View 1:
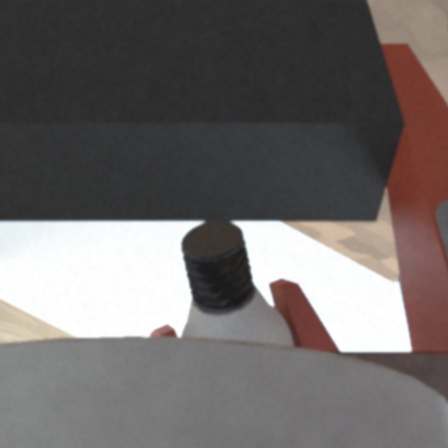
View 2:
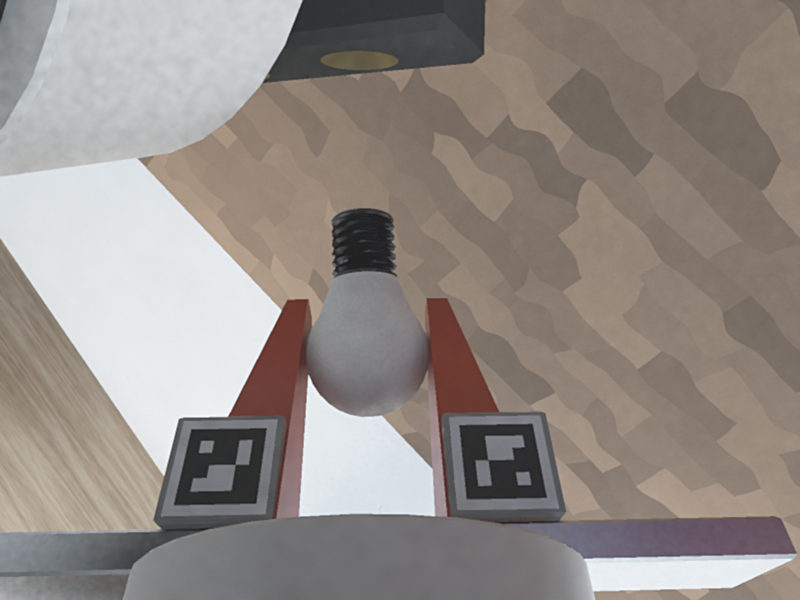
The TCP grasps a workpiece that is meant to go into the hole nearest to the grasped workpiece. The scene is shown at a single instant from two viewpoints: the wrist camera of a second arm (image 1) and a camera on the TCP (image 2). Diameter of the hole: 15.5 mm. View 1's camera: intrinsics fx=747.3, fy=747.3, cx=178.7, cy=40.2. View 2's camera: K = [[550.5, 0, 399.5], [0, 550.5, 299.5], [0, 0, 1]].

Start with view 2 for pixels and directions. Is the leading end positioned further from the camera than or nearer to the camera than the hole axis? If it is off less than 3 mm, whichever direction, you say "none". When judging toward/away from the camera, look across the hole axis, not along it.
further

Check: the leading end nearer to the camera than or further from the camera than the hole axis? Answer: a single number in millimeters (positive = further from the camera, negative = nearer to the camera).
4

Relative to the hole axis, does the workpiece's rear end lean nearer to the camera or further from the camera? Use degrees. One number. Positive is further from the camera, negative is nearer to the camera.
-24

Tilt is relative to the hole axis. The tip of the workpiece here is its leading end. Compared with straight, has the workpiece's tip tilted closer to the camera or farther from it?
Farther from the camera.

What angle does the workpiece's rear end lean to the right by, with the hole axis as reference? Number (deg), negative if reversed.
1
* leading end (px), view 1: (211, 238)
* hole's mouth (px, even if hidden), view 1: (228, 152)
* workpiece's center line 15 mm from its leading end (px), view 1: (224, 297)
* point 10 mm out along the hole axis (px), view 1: (225, 188)
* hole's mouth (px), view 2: (359, 61)
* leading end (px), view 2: (362, 219)
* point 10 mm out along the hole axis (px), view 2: (360, 113)
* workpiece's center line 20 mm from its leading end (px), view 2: (366, 308)
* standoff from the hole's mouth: 32 mm
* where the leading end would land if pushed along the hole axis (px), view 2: (360, 66)
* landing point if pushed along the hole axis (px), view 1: (216, 135)

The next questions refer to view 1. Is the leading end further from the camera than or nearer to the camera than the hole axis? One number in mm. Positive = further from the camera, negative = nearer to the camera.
4

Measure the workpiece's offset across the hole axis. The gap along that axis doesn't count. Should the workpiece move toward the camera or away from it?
toward
